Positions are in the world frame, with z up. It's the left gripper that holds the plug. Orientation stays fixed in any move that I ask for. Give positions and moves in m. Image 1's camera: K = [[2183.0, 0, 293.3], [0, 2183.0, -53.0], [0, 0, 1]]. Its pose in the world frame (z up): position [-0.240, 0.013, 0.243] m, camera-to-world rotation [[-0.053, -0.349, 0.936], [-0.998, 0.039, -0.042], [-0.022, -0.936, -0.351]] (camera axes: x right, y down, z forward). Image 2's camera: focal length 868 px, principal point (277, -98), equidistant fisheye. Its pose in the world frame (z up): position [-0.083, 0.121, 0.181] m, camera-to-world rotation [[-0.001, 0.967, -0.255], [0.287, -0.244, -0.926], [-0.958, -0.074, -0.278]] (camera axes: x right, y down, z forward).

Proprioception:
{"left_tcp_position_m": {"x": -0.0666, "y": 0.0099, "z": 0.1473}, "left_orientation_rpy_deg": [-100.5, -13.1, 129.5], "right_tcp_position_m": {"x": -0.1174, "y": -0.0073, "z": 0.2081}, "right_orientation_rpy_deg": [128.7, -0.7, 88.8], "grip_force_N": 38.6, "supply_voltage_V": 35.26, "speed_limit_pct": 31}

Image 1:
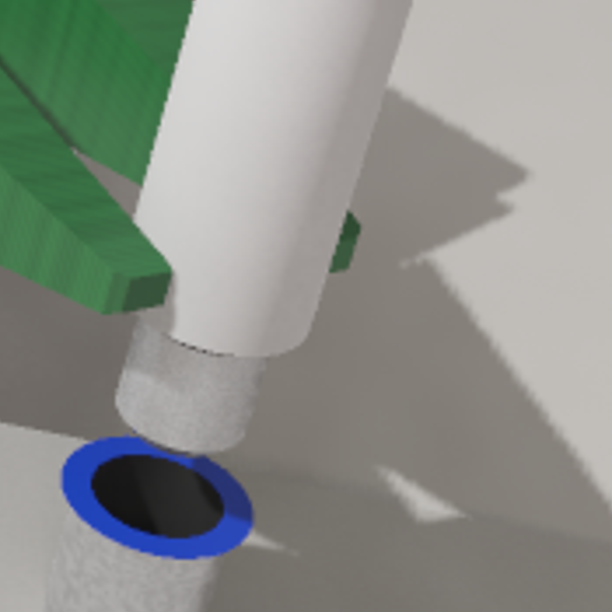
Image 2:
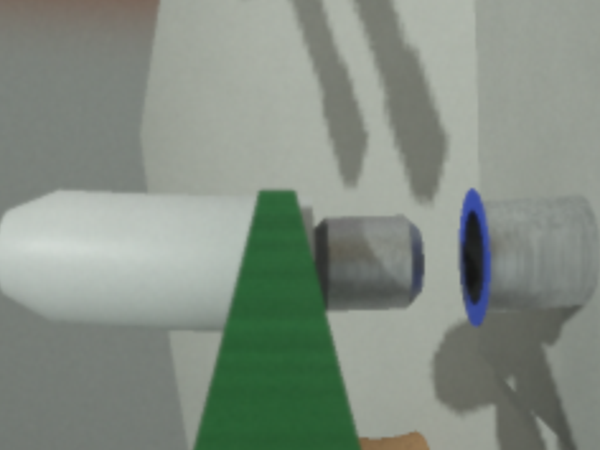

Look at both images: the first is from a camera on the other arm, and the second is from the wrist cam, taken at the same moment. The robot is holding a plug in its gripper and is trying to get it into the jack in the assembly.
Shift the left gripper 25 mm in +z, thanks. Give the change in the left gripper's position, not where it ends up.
{"x": 0.0000, "y": 0.0000, "z": 0.0250}
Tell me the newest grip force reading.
38.6 N
